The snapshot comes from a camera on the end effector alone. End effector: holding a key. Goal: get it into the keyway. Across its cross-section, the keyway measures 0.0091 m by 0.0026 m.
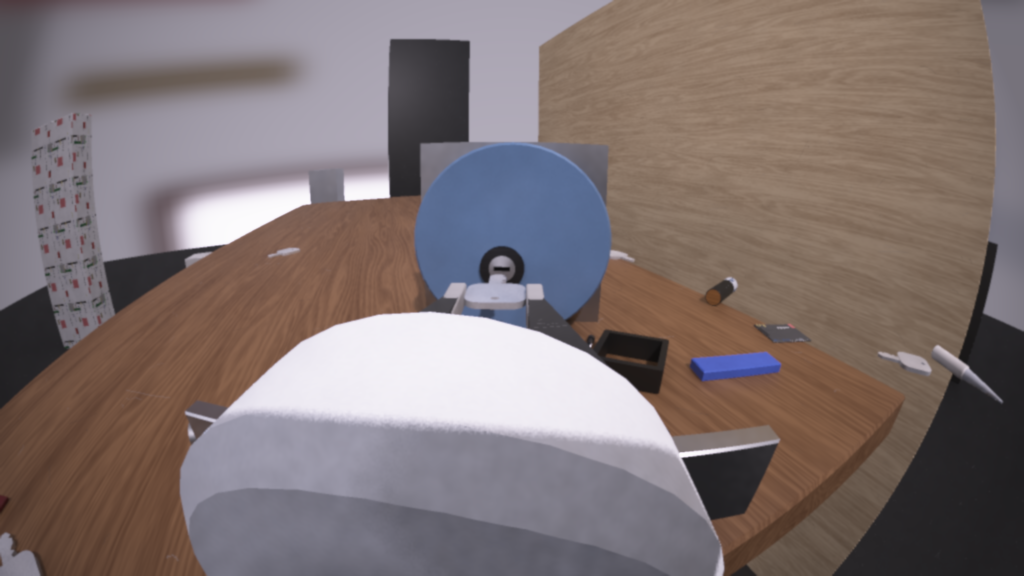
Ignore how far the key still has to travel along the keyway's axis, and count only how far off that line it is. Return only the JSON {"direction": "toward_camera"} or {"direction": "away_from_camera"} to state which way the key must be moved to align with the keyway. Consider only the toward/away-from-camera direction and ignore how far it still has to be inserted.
{"direction": "toward_camera"}
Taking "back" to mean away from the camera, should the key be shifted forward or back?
forward
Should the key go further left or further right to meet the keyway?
right
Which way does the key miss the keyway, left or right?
left
